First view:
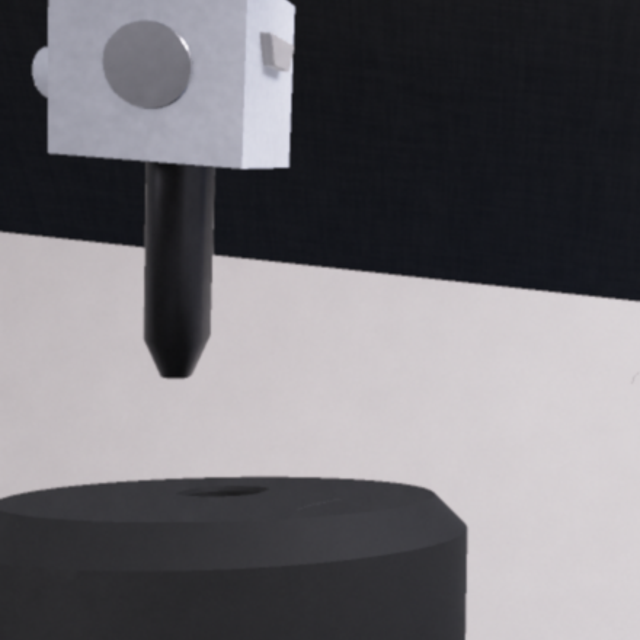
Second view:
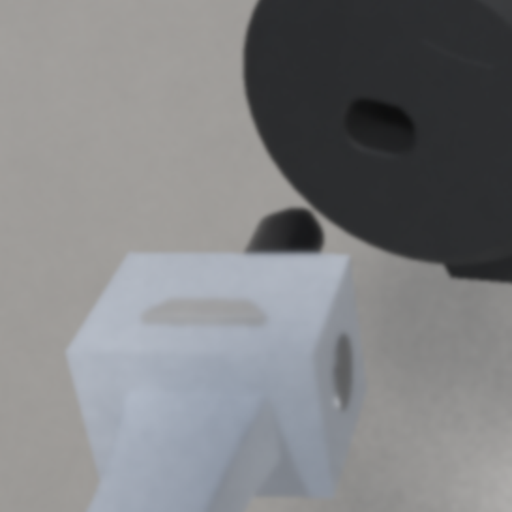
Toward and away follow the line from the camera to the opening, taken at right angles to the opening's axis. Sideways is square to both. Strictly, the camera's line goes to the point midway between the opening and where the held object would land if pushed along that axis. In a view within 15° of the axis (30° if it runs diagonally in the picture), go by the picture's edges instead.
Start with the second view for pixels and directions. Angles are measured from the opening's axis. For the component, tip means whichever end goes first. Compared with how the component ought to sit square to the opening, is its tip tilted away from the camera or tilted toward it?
Away from the camera

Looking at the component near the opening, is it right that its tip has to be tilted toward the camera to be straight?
Yes

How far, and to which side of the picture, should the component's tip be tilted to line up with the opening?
7° to the right

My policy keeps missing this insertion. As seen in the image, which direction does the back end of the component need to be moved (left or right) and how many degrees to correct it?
Left, 7 degrees

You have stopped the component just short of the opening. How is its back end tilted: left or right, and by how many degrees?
Right, 7°

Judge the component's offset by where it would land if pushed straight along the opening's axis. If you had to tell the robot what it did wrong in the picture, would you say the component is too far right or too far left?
I'd say it's too far left.

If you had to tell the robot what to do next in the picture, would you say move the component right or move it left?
I'd say move it right.

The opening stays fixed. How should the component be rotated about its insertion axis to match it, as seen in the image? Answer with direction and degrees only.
clockwise 7 degrees

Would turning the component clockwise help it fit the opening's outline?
Yes.

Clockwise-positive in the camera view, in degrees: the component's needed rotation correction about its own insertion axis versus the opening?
7°

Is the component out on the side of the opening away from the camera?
Yes
